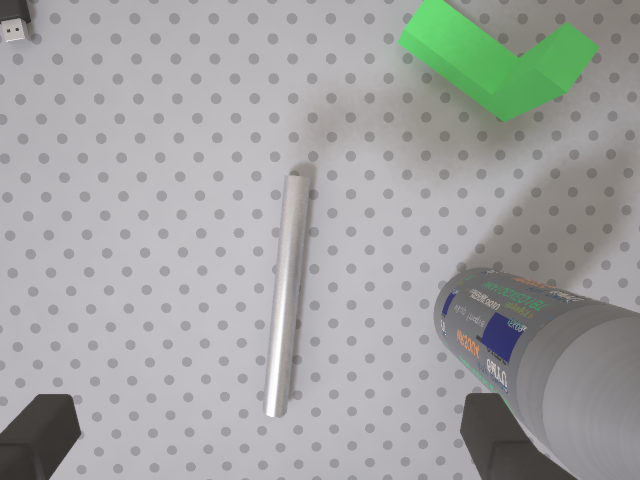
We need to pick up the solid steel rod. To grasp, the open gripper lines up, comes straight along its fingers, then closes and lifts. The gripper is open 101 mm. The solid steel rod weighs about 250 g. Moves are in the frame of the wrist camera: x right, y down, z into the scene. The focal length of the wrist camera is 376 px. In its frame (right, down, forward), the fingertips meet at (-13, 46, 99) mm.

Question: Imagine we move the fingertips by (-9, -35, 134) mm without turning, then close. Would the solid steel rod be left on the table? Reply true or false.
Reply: true

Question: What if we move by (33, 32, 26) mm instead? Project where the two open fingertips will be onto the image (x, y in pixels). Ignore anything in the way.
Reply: (229, 474) and (532, 472)

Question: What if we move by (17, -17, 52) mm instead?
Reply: (203, 310) and (455, 311)

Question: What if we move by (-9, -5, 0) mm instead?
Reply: (44, 396) and (429, 395)
